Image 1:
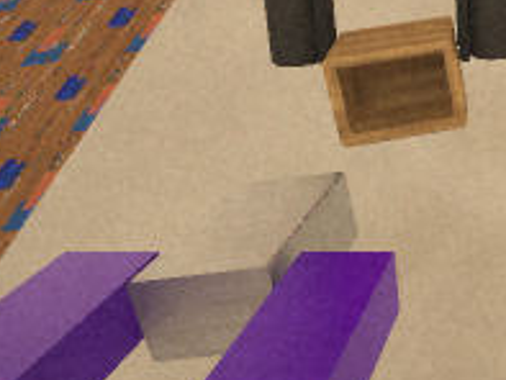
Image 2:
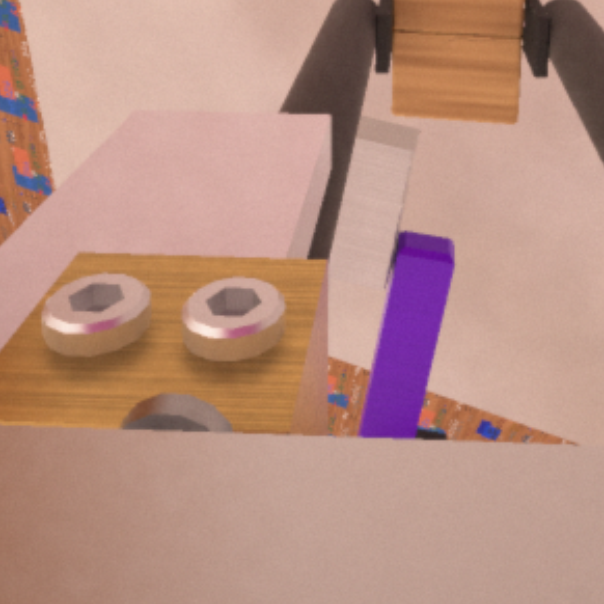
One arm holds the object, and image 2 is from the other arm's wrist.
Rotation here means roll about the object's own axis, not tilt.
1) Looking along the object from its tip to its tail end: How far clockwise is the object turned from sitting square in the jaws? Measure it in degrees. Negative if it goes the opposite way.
7

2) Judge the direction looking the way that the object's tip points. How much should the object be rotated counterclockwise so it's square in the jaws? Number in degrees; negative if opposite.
-7

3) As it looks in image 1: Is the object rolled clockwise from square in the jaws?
no
